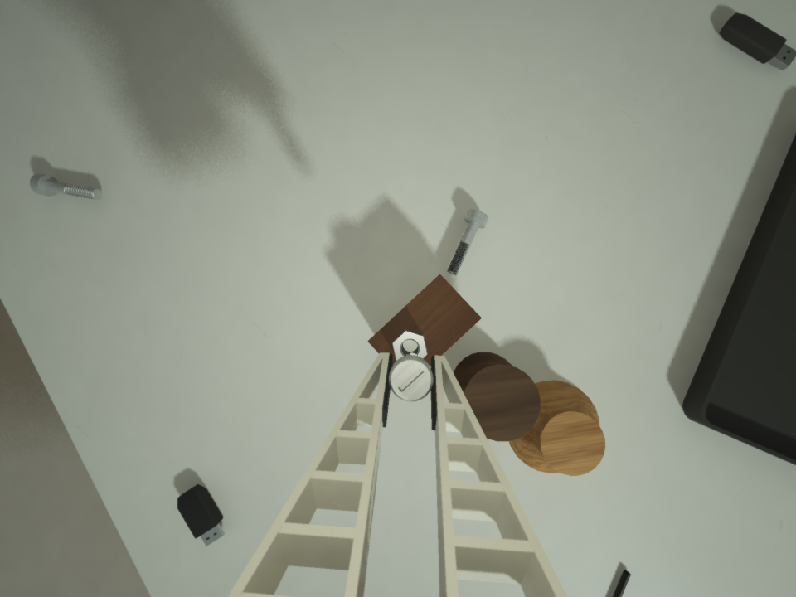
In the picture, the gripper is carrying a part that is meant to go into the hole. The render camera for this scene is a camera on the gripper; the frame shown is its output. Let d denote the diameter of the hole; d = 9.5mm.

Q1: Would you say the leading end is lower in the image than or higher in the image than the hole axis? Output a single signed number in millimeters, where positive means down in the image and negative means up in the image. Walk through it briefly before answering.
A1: Leading end at (411,361), hole at (409,348)
Gap along the axis ≈ 32.3 mm
Pushed straight in, it lands at (412,353)
Its miss has a component of 4.4 px down in the image
Scale that way ≈ 1.8 px/mm
Offset = 4.4 / 1.8 = 2.4 mm
Final answer: 2.4
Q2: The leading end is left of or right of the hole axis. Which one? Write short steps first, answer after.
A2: Leading end at (411,361), hole at (409,348)
Gap along the axis ≈ 32.3 mm
Pushed straight in, it lands at (412,353)
Its miss has a component of 2.3 px right
Scale that way ≈ 1.8 px/mm
Offset = 2.3 / 1.8 = 1.3 mm
Final answer: right
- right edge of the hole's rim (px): (418,348)
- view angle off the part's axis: 8 degrees
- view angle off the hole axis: 6 degrees
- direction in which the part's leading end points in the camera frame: [0.05, 0.03, 1.00]
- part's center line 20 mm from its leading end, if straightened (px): (411,368)
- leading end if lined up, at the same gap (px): (409,355)
